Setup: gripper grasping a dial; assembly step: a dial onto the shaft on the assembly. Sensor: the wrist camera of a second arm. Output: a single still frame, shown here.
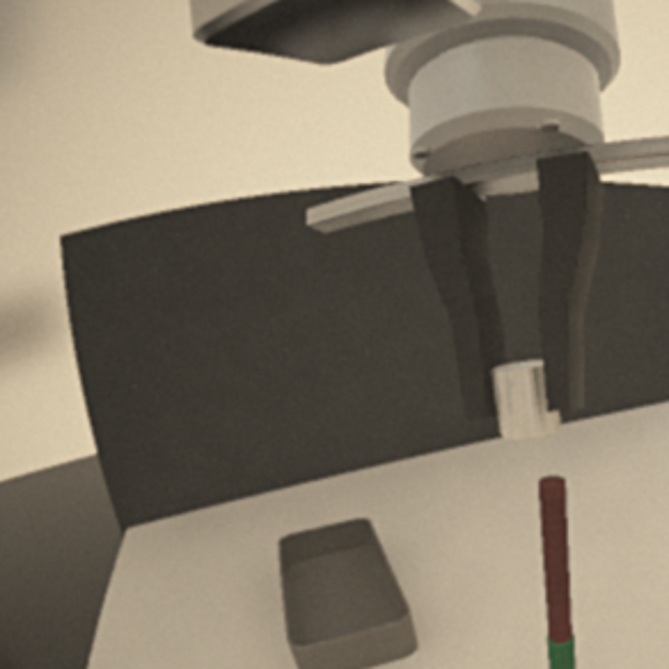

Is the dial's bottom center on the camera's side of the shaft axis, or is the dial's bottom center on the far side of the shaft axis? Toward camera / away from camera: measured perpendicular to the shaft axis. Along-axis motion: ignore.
camera's side
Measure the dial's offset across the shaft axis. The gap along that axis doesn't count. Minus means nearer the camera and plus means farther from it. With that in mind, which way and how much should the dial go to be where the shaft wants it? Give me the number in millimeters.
+6.0 mm
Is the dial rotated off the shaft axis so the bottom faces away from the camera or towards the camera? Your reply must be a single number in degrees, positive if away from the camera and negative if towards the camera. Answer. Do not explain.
-5
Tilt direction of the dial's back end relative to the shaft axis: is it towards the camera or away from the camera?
away
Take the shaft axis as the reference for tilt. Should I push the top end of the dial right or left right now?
Right
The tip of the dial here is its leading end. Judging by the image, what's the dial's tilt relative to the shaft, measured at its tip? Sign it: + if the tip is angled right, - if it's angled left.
5°
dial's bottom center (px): (531,431)
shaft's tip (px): (551,481)
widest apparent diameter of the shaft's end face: 28 px
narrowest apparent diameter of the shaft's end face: 11 px
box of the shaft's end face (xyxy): [537, 475, 566, 486]
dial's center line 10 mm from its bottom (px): (526,395)
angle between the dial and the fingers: 11 degrees
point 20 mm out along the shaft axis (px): (548,416)
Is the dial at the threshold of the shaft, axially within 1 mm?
no
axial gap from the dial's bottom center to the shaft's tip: 17.9 mm
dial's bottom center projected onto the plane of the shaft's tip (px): (534,490)
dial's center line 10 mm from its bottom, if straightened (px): (529,395)
